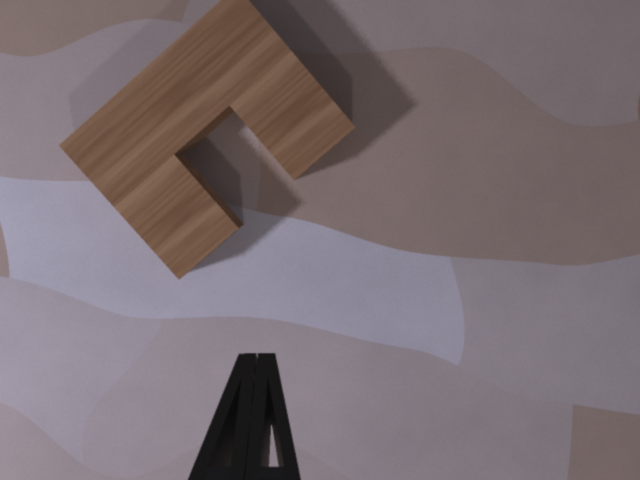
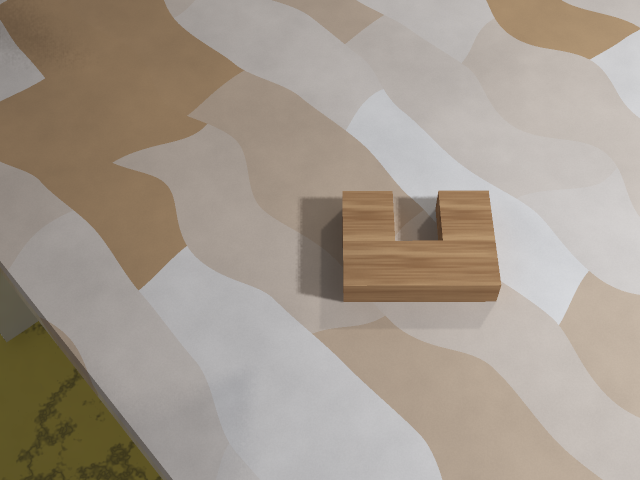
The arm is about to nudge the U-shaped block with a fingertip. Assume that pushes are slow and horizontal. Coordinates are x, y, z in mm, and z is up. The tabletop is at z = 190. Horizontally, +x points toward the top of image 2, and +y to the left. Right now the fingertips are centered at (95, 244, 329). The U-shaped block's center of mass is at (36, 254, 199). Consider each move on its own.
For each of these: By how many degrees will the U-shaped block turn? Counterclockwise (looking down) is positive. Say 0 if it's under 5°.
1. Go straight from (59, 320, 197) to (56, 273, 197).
-24
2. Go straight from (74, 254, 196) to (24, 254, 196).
0
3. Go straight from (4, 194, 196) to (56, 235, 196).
22
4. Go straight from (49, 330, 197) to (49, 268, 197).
-24
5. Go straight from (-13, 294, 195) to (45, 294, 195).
-45
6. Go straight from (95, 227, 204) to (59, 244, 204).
0
